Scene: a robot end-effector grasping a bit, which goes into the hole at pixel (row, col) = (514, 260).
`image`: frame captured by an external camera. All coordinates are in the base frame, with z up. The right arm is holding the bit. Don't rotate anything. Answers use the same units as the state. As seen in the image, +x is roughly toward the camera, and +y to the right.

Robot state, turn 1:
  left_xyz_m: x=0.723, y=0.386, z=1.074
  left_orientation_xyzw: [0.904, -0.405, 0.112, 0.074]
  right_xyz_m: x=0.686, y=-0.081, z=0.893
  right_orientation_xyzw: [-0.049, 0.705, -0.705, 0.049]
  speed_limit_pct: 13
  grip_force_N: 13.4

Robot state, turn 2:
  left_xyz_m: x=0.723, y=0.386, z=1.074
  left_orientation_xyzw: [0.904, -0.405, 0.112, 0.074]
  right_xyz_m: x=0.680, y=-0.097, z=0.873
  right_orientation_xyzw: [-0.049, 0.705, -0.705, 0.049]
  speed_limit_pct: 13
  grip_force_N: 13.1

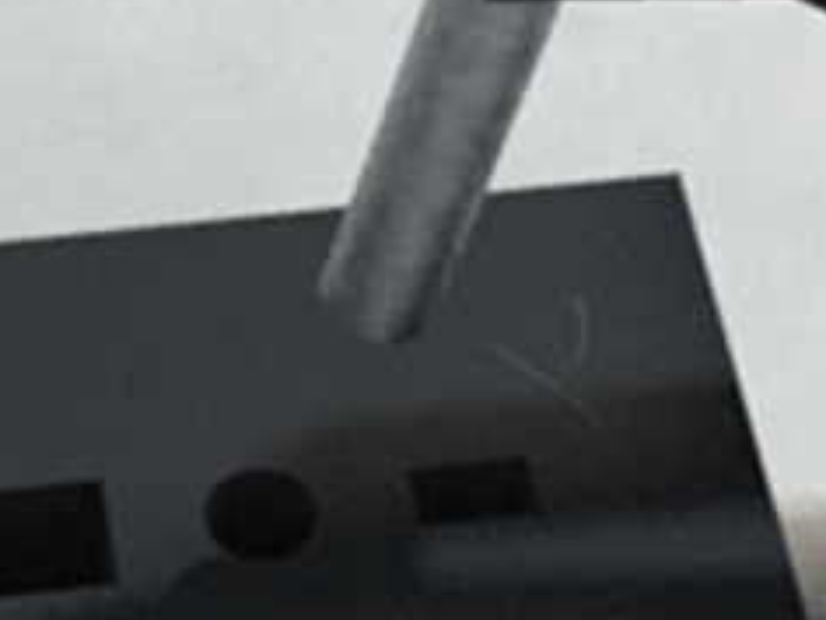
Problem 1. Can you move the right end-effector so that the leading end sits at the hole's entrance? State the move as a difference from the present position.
x=0.001, y=-0.008, z=-0.023

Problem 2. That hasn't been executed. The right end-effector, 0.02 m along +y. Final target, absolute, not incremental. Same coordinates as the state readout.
x=0.680, y=-0.077, z=0.873
